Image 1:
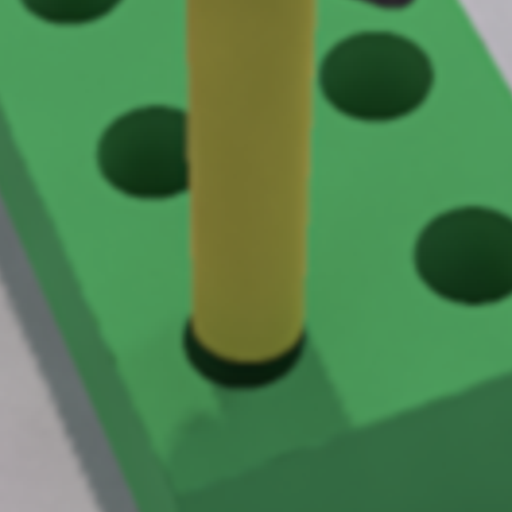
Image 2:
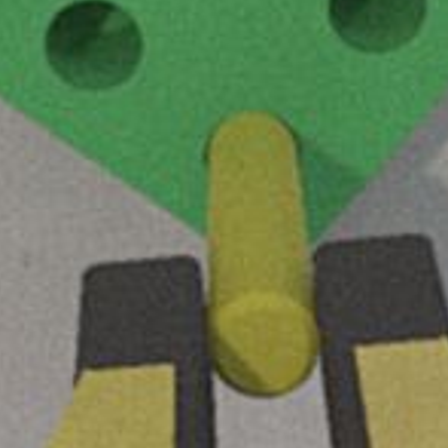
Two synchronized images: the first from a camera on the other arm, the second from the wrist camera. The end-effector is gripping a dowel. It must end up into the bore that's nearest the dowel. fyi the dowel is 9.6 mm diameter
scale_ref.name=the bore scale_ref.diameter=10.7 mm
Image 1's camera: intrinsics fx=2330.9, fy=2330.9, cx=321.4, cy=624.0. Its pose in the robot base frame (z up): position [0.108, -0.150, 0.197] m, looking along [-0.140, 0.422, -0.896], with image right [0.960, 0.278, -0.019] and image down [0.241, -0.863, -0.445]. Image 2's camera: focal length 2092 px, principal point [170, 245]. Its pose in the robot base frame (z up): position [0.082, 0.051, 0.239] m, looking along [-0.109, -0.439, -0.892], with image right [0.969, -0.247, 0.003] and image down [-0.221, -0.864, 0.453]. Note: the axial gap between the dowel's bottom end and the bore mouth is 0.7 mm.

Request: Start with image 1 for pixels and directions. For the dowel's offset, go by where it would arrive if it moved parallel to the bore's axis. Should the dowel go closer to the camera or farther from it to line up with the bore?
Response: Closer
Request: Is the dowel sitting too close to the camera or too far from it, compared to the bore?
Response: Too far
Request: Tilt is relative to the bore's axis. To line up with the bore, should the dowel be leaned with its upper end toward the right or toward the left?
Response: Its upper end should be leaned toward the left.
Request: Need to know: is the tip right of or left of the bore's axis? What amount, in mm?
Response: 0.4 mm right
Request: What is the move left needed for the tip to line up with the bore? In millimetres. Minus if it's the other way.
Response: 0.4
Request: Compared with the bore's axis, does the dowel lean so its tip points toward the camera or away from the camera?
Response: toward
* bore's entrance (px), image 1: [244, 337]
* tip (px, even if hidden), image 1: [247, 325]
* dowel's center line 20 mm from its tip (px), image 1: [249, 158]
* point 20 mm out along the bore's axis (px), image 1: [231, 197]
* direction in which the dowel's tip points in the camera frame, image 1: [-0.03, 0.56, 0.83]
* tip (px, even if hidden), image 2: [252, 151]
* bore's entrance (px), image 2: [252, 156]
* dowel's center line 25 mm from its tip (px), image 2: [256, 223]
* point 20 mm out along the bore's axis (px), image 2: [259, 237]
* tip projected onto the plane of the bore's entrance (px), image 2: [251, 149]
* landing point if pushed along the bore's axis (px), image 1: [248, 330]
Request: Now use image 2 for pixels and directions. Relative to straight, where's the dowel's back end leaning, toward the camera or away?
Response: It's leaning toward the camera.
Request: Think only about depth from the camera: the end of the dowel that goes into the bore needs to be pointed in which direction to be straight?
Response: Toward the camera
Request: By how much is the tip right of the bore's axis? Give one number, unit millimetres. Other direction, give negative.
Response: 0.0
